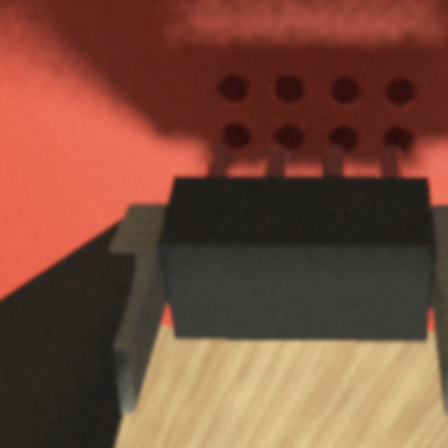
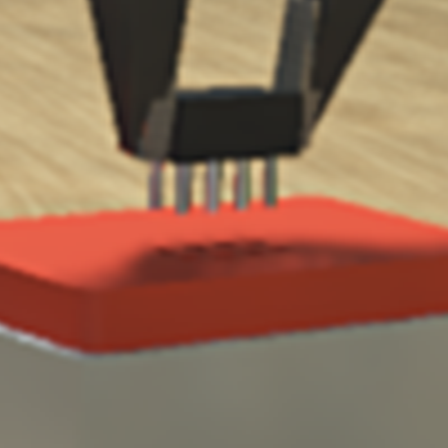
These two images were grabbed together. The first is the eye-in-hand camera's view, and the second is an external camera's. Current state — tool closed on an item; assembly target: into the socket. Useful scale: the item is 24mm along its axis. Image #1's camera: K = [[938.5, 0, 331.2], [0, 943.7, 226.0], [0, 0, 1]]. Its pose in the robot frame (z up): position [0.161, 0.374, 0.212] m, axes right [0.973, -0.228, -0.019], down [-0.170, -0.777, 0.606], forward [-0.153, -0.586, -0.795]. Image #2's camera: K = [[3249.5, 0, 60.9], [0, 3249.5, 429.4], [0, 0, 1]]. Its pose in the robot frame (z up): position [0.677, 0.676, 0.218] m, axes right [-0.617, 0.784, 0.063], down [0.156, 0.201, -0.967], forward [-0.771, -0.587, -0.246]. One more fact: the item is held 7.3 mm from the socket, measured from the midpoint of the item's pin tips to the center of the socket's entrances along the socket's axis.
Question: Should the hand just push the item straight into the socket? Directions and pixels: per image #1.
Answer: No. Tilt the item's rear end 3° to the near side, pivoting on its leading end. Shift the item 0.9 mm right and 5.7 mm to the near side. Then push it straight in.
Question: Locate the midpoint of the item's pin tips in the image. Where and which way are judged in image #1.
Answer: (306, 176)
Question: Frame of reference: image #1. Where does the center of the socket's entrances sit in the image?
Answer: (316, 116)
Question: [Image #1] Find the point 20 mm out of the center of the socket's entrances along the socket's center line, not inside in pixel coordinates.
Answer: (311, 196)
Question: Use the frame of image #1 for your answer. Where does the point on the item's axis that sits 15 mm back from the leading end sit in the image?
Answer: (301, 246)
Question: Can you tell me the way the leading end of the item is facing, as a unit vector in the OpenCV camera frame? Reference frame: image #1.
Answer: [0.02, -0.65, 0.76]
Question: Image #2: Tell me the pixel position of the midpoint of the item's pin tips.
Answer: (212, 208)
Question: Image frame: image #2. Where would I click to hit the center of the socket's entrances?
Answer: (223, 249)
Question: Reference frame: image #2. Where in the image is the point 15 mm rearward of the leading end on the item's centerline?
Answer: (215, 135)
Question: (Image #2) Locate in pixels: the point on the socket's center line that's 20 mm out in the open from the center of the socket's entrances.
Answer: (230, 152)
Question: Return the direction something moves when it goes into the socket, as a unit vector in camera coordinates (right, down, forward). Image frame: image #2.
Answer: [-0.06, 0.97, 0.25]
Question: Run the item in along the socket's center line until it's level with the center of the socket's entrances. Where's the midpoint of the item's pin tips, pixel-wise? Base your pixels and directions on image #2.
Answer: (210, 243)
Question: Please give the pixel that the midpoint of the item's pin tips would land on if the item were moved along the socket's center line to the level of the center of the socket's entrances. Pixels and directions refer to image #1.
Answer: (308, 148)
